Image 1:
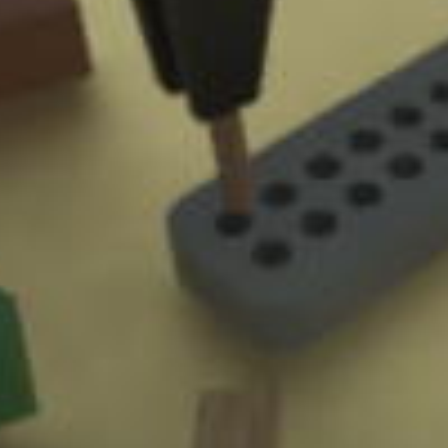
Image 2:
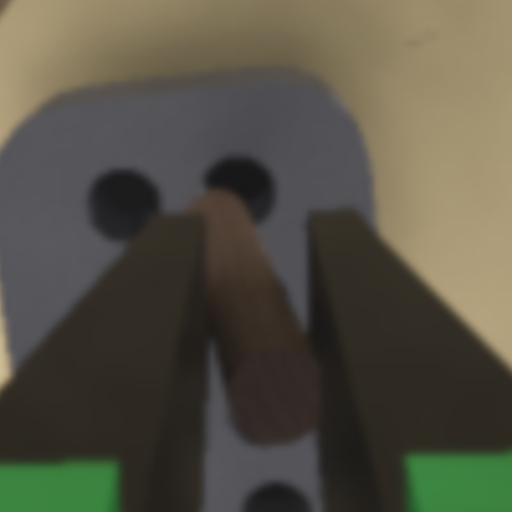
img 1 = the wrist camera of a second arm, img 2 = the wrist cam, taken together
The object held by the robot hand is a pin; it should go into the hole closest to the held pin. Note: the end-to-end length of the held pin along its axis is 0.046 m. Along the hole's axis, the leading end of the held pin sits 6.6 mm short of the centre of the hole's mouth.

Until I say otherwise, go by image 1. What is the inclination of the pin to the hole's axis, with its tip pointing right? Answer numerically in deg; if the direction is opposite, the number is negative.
+4
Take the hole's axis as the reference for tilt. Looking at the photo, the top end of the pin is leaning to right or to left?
left
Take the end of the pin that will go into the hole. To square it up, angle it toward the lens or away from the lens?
Away from the lens
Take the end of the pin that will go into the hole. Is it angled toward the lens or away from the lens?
Toward the lens
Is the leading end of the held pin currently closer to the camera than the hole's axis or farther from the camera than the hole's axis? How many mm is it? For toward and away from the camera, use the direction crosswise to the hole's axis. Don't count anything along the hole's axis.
closer, 1 mm
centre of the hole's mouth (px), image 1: [233, 223]
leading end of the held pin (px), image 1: [242, 203]
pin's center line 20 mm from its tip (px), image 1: [225, 125]
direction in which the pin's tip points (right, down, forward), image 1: [0.12, 0.81, 0.58]
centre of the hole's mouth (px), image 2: [238, 193]
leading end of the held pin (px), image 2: [215, 222]
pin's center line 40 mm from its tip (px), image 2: [266, 361]
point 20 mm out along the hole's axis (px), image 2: [236, 243]
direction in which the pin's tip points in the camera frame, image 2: [-0.13, -0.12, 0.98]
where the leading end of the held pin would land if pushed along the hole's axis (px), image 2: [217, 206]
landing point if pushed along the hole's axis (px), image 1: [245, 226]
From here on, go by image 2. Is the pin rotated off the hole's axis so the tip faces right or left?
left
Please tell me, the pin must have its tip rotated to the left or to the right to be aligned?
To the right.
